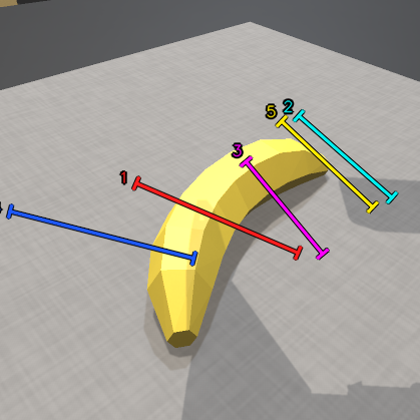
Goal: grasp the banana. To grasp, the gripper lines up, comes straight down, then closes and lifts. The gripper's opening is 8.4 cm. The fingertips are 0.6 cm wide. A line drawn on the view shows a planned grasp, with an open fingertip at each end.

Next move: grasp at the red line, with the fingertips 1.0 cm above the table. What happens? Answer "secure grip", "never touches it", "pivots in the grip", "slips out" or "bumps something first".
secure grip
